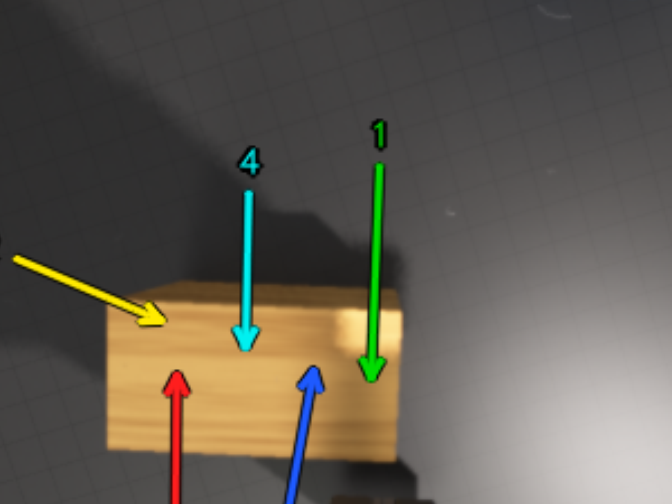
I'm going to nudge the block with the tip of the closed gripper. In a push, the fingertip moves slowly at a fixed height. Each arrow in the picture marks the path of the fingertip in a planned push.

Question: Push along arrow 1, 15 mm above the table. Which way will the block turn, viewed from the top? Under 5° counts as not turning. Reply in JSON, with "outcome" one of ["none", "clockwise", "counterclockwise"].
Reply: {"outcome": "clockwise"}

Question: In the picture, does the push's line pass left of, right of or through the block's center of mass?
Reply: Right of it

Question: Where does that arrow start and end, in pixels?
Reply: From (379, 166) to (371, 378)
